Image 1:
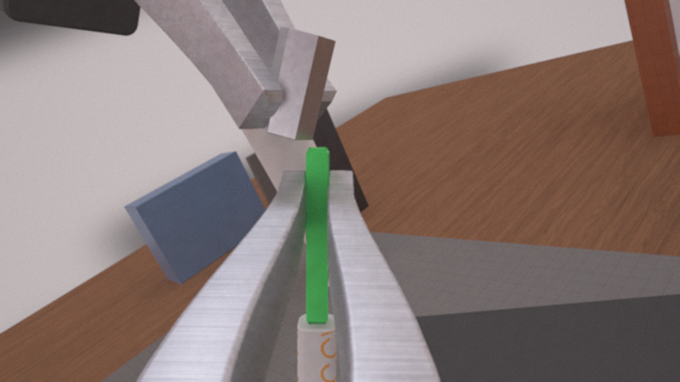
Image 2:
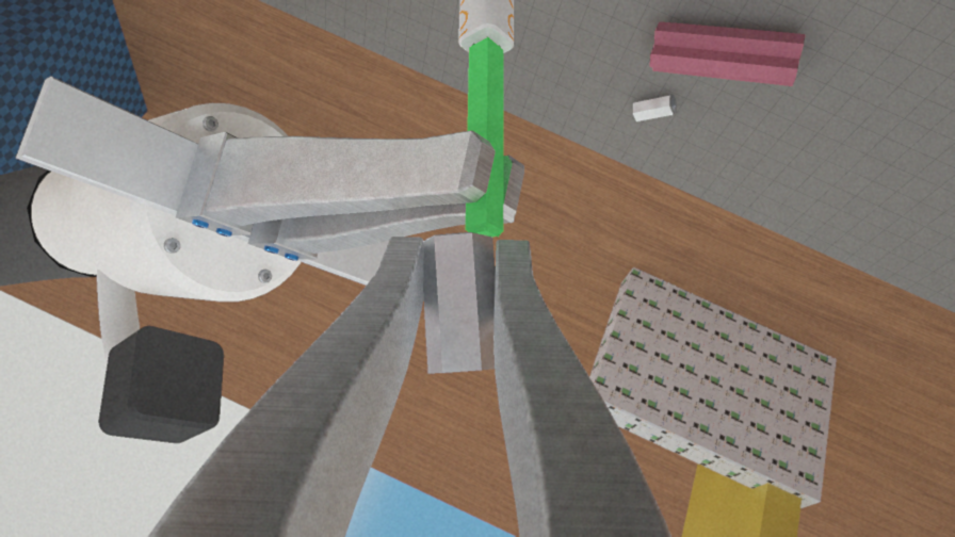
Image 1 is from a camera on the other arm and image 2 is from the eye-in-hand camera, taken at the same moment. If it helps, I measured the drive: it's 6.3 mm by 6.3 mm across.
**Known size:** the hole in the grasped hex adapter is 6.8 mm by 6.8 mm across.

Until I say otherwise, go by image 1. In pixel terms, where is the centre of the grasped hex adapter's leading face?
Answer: (285, 133)

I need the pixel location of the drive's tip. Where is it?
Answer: (317, 147)

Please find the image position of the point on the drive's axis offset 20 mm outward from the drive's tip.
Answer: (317, 75)

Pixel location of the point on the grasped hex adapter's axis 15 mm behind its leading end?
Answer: (297, 80)

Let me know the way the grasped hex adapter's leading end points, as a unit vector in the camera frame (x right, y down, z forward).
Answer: [-0.24, 0.94, 0.25]

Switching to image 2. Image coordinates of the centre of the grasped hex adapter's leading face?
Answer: (456, 239)

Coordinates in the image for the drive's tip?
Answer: (484, 235)

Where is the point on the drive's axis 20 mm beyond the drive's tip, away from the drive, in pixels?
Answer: (483, 321)

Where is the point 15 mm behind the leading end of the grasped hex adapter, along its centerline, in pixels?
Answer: (461, 310)

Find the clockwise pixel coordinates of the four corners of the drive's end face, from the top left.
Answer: (467, 234), (486, 228), (500, 236), (482, 242)

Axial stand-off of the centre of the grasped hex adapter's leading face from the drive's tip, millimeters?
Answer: 4 mm

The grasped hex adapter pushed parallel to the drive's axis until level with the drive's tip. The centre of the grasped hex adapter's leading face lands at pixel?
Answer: (456, 222)

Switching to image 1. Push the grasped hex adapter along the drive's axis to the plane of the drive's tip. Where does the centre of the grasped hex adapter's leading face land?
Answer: (286, 147)

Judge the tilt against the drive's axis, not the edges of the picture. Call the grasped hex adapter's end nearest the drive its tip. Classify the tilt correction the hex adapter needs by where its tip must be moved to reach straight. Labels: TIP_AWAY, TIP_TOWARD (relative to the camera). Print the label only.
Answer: TIP_TOWARD

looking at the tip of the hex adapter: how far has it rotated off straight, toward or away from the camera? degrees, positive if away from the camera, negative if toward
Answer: +6.1°

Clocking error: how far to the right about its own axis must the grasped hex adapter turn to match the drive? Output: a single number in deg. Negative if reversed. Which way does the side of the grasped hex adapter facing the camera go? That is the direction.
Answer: 34.9

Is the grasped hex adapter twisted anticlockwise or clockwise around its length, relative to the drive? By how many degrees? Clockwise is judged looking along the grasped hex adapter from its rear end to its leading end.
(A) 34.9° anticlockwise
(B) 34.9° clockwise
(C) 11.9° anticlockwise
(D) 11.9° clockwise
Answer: B

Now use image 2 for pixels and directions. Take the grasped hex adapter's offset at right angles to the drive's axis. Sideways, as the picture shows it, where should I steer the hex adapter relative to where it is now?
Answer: Further right

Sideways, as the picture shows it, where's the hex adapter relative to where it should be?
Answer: Too far left

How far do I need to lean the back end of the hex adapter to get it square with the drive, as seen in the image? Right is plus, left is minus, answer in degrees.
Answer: -5.0°

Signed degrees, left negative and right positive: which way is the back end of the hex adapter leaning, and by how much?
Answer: +5.0°

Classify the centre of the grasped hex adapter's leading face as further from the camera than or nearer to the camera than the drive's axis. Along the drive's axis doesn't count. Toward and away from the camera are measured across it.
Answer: Nearer

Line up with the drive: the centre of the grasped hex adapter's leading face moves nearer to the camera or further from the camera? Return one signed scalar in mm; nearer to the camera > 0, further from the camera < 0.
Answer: -7
